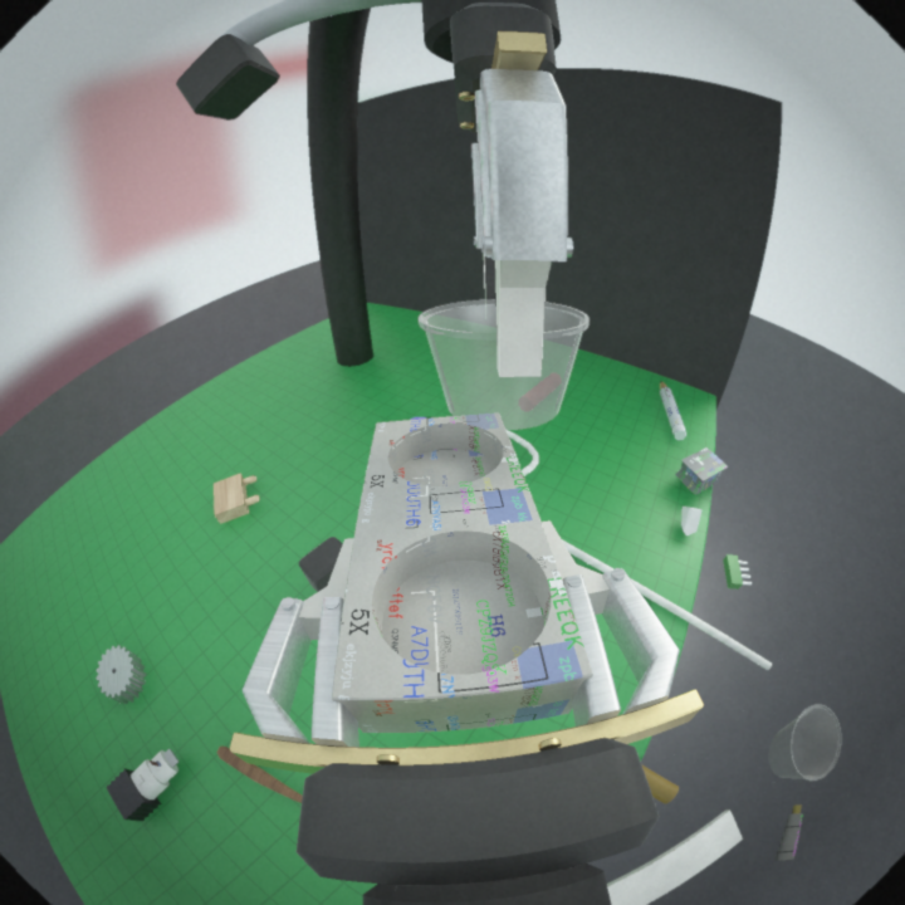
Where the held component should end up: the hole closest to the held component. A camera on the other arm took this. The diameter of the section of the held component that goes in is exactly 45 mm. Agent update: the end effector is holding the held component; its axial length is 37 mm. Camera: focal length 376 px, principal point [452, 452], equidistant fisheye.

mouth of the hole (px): [445, 450]
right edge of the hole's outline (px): [503, 449]
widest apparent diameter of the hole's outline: 116 px
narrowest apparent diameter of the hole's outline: 62 px
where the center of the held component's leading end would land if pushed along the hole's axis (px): [503, 448]
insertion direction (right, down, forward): [0.06, 0.84, 0.54]
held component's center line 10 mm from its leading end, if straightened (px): [504, 379]
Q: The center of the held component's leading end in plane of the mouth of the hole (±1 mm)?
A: no
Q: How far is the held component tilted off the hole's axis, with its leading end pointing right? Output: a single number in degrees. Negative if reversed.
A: 0.0
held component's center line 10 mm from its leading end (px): [504, 379]
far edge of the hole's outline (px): [448, 423]
